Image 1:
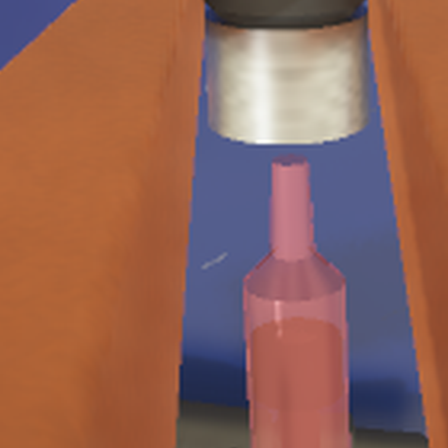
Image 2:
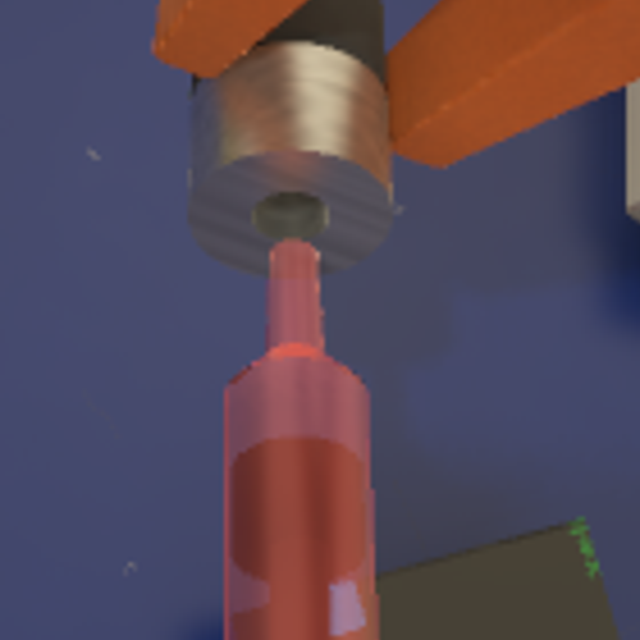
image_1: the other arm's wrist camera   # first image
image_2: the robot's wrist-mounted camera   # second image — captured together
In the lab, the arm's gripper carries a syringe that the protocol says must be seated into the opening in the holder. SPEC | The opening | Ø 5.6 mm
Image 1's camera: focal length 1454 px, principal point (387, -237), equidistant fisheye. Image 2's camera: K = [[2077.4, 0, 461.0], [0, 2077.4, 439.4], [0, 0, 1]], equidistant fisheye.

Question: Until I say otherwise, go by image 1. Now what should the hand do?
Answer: It's lined up and straight, so push it straight in.
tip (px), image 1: (289, 160)
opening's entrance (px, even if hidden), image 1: (289, 119)
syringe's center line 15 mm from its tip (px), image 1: (295, 308)
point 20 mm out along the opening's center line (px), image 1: (296, 318)
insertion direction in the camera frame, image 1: [-0.02, -1.00, -0.05]
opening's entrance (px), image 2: (290, 217)
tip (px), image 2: (293, 254)
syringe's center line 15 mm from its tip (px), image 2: (296, 434)
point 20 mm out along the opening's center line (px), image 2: (294, 454)
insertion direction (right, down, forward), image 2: [-0.06, -0.84, 0.54]
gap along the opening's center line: 3.7 mm
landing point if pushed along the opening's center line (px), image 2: (292, 213)
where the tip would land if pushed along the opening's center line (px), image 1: (288, 121)
